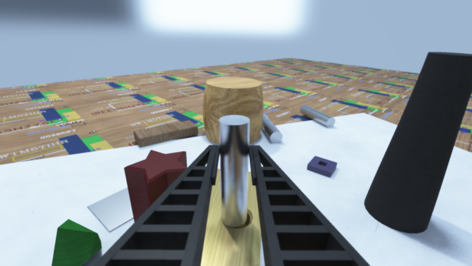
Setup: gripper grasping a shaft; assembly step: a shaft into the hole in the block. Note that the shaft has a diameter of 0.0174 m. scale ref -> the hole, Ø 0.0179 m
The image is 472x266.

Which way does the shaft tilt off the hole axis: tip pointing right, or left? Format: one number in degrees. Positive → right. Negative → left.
+1.3
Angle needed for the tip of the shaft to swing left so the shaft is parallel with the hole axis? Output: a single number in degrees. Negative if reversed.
+1.3
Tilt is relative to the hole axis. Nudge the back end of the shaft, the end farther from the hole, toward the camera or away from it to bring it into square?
Toward the camera
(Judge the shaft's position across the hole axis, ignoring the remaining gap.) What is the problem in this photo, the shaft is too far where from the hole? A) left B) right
A
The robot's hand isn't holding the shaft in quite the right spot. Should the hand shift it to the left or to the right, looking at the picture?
It should shift it to the right.
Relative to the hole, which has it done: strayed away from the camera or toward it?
toward
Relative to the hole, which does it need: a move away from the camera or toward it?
away
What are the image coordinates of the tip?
[234, 217]
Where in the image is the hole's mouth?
[237, 216]
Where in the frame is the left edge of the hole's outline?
[224, 215]
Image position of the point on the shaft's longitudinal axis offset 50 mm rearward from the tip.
[234, 150]
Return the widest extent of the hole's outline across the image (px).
26 px
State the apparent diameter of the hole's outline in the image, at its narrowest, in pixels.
19 px
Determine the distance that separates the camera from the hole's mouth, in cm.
17.0 cm
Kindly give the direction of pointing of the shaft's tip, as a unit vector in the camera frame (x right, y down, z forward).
[-0.01, 0.92, 0.38]
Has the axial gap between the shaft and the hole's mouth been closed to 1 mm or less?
yes
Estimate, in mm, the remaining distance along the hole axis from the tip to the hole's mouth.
0 mm
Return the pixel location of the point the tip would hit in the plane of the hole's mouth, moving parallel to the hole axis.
[234, 217]
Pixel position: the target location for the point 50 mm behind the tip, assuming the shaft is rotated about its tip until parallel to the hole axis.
[236, 151]
